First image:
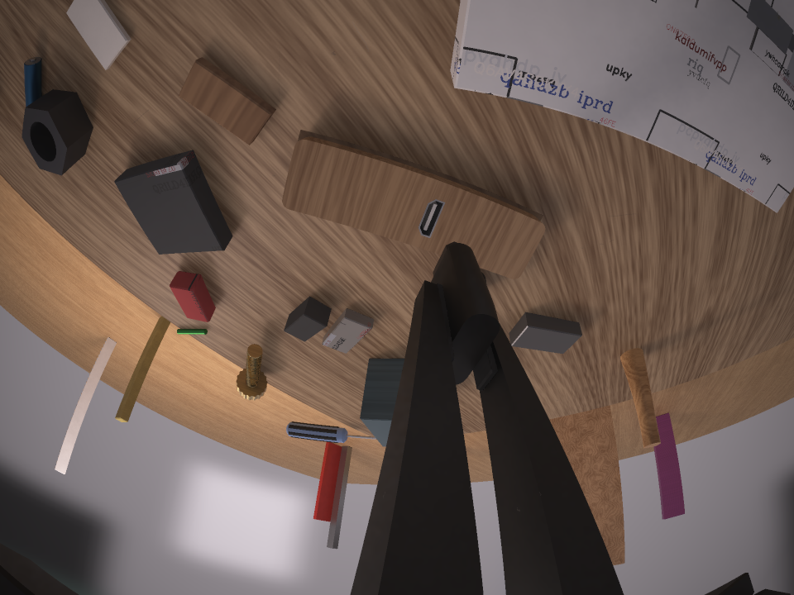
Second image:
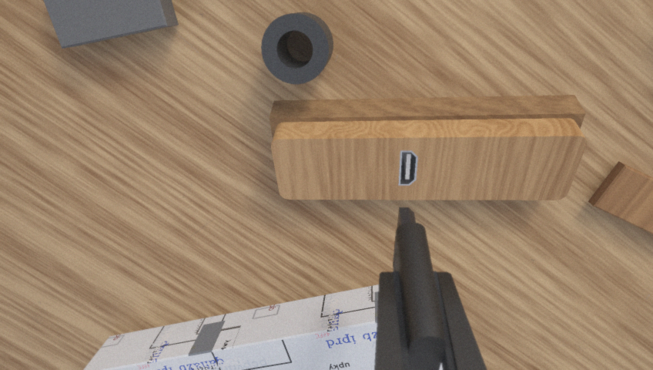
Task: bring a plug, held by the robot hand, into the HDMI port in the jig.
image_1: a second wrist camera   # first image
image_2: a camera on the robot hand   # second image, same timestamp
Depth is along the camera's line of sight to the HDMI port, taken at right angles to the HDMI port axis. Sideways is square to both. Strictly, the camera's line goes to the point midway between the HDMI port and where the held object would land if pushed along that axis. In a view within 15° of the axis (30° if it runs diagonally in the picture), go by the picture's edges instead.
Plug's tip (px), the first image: (445, 261)
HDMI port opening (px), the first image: (430, 218)
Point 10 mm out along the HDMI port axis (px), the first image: (433, 227)
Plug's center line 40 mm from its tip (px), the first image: (463, 344)
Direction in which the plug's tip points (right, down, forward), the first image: [0.04, -0.53, 0.84]
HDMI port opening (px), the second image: (408, 168)
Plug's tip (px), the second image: (404, 223)
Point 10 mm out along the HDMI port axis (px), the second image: (410, 187)
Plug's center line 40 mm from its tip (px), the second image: (423, 349)
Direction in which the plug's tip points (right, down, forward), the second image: [0.03, -0.65, 0.76]
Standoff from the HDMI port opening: 29.5 mm
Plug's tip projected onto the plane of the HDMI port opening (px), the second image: (400, 162)
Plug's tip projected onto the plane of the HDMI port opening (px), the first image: (434, 227)
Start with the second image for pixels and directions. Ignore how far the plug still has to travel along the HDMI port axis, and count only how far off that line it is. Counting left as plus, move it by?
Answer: -2.5 mm
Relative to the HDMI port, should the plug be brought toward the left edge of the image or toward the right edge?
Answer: It should be brought toward the right edge.
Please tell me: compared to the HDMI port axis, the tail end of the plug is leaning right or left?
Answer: Right
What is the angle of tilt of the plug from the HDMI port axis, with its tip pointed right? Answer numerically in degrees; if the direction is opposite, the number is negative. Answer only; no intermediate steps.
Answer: -3
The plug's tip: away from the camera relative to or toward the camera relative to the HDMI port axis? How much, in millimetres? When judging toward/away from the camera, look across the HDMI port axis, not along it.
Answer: Toward, 3.2 mm
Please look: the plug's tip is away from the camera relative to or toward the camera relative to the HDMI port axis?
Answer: Toward
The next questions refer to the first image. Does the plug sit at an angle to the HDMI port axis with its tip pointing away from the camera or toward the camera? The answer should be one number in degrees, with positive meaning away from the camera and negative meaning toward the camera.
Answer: 2
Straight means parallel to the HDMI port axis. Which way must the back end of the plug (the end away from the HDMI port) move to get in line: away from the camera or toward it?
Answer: Away from the camera
